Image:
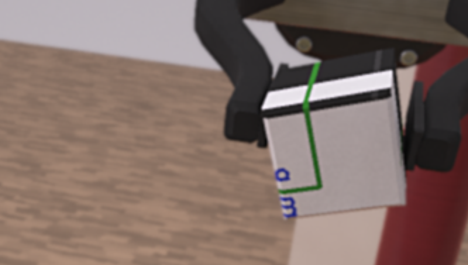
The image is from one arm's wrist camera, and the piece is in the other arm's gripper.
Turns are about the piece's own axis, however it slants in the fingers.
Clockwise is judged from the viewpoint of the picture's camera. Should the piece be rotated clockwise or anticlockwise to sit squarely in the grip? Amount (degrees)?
Clockwise, 18°
